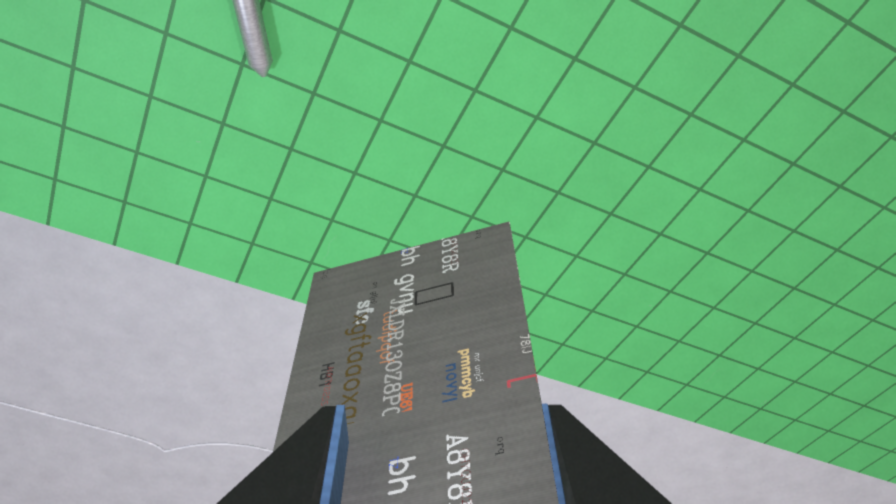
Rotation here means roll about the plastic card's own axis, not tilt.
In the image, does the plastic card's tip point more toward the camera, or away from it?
Away

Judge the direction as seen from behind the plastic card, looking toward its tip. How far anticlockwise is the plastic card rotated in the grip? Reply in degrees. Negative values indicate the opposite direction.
17

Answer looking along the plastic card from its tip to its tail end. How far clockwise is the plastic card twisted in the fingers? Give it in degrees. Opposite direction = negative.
17

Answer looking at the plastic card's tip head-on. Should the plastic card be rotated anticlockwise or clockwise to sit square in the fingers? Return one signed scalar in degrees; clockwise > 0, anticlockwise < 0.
-17

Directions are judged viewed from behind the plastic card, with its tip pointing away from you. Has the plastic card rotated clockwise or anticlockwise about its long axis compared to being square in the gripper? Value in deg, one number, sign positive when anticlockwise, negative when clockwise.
17
